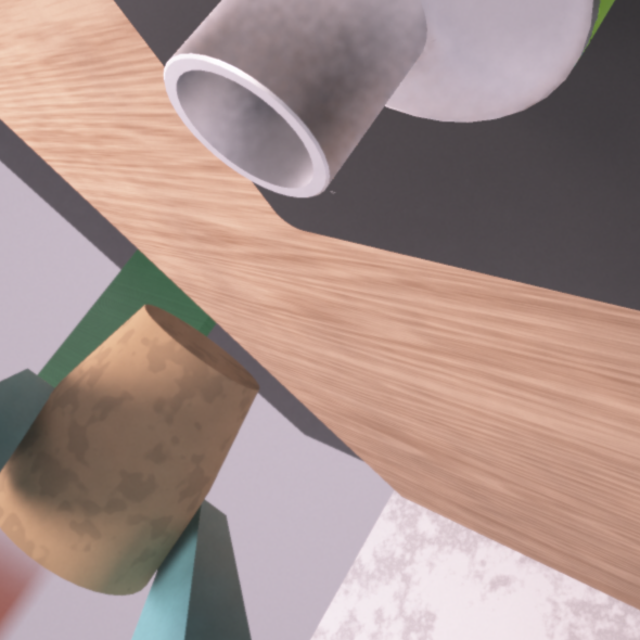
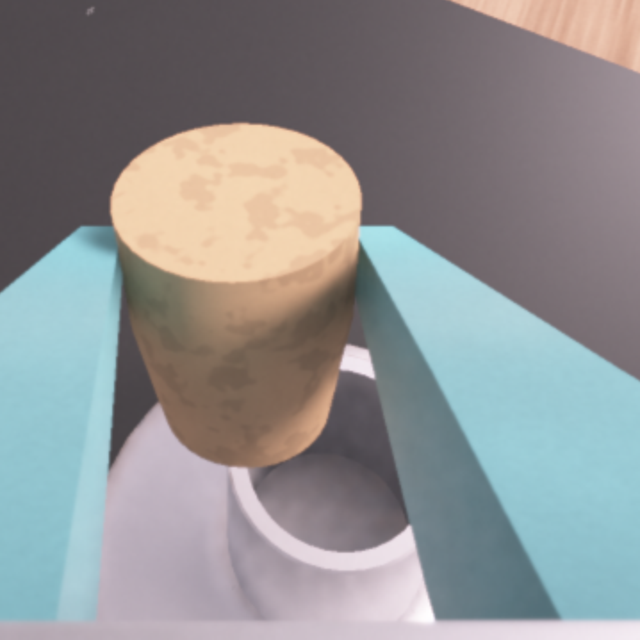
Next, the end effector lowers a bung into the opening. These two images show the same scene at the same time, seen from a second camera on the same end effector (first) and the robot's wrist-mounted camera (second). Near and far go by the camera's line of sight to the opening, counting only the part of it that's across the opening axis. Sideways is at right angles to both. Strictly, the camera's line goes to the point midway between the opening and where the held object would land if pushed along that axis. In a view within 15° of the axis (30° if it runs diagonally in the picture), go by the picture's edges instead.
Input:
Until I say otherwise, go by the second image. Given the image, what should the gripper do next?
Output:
Tilt the bung's tail end 5° right and 18° towards the camera, pivoting on its leading end. Shift the bung 12 mm right and 8 mm away from the camera. Then push it straight in.

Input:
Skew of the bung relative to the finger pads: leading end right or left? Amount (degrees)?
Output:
4° right

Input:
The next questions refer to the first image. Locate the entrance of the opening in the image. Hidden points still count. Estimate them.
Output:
x=244, y=132

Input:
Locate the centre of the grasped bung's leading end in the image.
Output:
x=203, y=346

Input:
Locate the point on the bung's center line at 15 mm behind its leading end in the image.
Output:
x=136, y=435

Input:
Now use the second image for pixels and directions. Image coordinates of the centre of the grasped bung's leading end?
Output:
x=246, y=400

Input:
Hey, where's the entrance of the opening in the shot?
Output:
x=338, y=456

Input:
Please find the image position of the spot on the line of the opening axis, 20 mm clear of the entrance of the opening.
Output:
x=348, y=391

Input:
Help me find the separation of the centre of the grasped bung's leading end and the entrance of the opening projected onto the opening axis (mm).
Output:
31

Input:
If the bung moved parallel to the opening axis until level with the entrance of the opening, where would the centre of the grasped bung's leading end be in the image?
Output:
x=244, y=502

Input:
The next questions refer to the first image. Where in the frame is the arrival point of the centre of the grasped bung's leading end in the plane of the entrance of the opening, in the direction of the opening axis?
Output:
x=323, y=178
